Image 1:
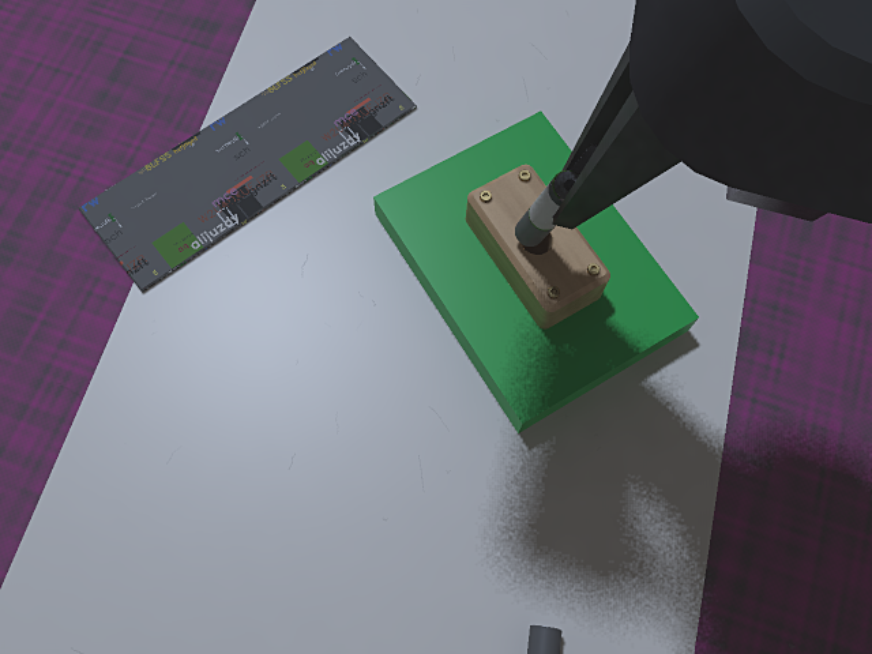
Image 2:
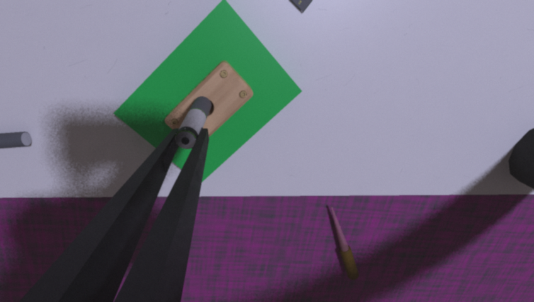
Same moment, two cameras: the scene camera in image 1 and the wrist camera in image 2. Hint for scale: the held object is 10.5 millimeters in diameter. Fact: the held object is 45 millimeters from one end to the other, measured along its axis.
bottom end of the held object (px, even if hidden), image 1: (529, 232)
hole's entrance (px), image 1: (536, 239)
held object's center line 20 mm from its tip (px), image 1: (545, 213)
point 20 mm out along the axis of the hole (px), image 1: (544, 212)
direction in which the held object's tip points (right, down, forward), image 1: [-0.18, 0.21, 0.96]
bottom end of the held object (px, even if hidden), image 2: (202, 104)
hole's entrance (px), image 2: (204, 107)
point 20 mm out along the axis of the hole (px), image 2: (201, 115)
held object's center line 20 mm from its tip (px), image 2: (196, 118)
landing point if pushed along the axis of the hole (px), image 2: (203, 102)
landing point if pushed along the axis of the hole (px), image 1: (527, 238)
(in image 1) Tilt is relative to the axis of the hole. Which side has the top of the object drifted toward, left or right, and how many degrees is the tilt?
Right, 11°
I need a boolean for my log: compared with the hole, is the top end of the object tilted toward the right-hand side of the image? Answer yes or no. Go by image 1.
yes
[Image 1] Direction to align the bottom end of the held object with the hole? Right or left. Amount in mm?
right, 3.3 mm
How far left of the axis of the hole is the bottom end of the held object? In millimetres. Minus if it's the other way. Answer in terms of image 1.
3.3
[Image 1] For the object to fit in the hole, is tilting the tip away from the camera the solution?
No
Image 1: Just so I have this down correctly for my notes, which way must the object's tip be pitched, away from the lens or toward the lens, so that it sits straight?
Toward
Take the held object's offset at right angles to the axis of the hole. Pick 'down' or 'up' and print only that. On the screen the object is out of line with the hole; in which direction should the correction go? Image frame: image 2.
down
